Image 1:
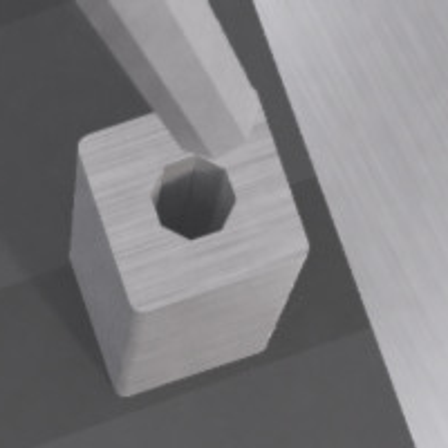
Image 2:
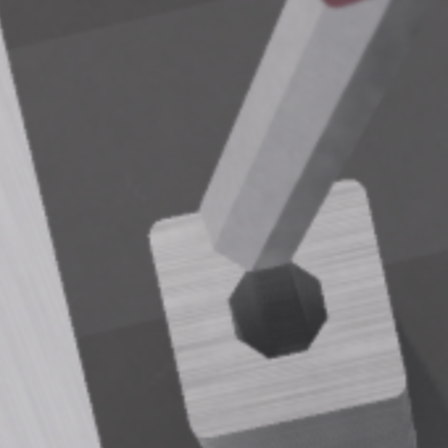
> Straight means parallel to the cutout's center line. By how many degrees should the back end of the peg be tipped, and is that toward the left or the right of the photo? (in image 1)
14°, toward the right.
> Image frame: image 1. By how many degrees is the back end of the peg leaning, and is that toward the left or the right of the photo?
14°, toward the left.
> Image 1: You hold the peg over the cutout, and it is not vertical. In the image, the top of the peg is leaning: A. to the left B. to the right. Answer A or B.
A
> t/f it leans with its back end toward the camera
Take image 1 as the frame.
true
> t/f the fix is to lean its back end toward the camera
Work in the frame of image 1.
false
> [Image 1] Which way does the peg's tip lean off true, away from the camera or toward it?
Away
